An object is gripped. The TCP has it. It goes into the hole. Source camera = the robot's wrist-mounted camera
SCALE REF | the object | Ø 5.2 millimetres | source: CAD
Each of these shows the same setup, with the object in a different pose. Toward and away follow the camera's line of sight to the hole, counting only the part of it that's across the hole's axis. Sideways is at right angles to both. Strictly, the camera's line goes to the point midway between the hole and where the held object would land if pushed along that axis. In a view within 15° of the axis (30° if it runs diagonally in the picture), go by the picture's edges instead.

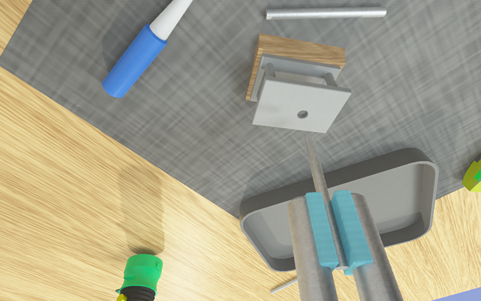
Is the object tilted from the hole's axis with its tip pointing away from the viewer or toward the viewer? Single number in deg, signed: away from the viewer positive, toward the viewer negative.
0.0

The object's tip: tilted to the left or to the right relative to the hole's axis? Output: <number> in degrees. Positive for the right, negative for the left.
0.0

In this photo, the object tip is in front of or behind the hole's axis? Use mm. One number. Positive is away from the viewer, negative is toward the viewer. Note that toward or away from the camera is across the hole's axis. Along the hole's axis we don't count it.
0.0
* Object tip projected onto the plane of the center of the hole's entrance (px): [302, 114]
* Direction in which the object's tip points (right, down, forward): [-0.02, -0.77, 0.63]

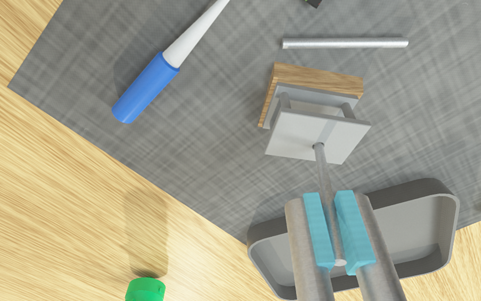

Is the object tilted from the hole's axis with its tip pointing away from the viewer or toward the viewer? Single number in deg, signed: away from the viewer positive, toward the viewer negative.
9.0

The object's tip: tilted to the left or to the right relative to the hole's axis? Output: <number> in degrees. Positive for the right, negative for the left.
2.7

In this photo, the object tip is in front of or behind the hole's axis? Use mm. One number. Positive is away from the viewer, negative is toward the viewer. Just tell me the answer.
0.0
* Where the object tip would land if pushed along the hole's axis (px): [318, 146]
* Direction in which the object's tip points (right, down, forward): [0.12, -0.65, 0.75]

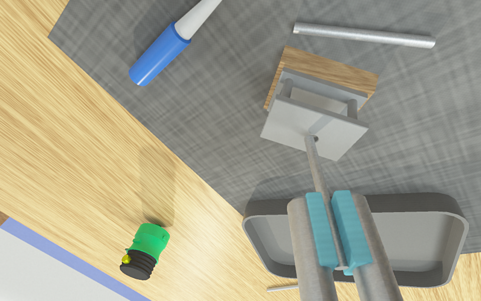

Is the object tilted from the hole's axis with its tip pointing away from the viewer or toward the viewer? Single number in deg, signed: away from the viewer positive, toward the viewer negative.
1.9

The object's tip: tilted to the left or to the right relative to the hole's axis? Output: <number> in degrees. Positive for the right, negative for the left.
-16.1

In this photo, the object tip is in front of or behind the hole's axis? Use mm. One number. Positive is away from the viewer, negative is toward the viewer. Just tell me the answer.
-3.1
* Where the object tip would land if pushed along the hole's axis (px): [309, 134]
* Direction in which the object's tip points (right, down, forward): [-0.02, -0.77, 0.63]

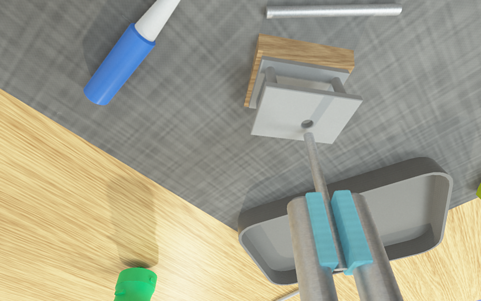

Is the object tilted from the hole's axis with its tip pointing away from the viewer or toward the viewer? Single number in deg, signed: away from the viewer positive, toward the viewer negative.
-4.5

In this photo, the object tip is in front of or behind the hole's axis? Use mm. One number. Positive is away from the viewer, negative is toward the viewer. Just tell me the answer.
4.5
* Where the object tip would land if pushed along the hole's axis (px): [307, 130]
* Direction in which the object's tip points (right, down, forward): [-0.04, -0.82, 0.57]

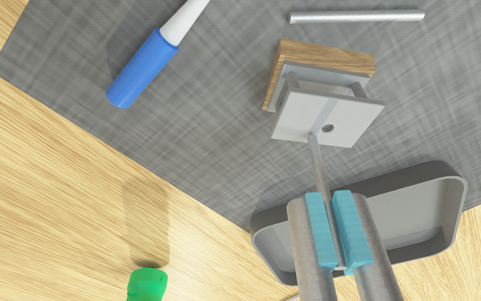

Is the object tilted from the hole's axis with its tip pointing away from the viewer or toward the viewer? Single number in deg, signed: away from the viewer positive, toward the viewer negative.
0.0

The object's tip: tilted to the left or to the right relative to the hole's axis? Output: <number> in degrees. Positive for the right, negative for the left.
1.5

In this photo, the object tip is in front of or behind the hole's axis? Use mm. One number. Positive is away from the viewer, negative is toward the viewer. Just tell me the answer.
1.3
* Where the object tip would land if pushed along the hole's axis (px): [311, 135]
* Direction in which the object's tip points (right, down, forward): [0.01, -0.78, 0.62]

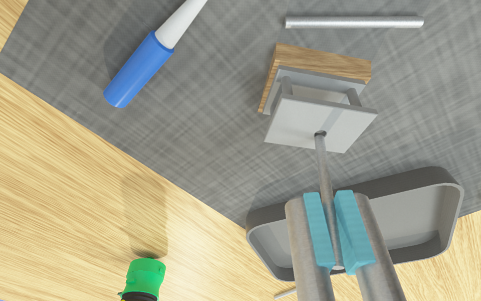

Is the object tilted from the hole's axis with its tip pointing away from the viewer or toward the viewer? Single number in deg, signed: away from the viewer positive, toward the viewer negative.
3.1

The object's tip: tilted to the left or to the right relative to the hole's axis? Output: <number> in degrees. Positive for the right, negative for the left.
2.6

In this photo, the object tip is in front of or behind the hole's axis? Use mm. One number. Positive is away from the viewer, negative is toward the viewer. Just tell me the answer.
2.4
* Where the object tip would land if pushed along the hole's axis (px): [319, 137]
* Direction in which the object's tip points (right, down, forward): [0.09, -0.77, 0.63]

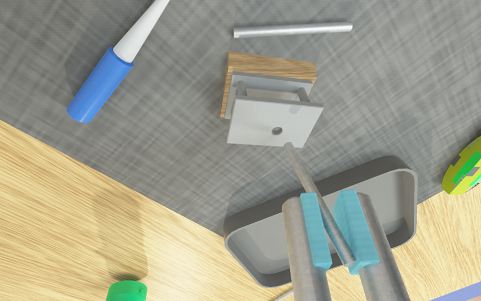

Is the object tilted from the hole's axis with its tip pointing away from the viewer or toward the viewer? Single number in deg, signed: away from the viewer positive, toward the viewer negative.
1.5

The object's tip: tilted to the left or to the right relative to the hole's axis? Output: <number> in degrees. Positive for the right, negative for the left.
-8.9

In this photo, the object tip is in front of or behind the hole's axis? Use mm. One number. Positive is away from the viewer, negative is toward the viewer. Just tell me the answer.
1.4
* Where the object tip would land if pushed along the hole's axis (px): [283, 131]
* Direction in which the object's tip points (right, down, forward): [-0.23, -0.68, 0.69]

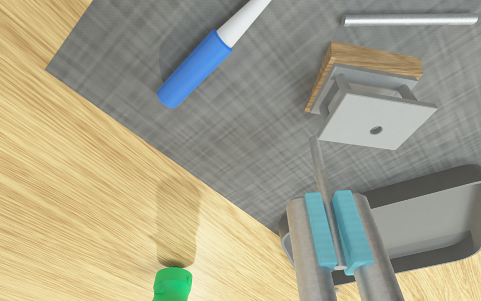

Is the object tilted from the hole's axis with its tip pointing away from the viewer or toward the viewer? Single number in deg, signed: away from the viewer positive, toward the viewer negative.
1.1

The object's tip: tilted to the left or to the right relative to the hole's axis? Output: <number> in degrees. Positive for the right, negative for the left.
1.2
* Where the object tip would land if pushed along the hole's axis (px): [312, 136]
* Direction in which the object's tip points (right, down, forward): [0.03, -0.77, 0.64]
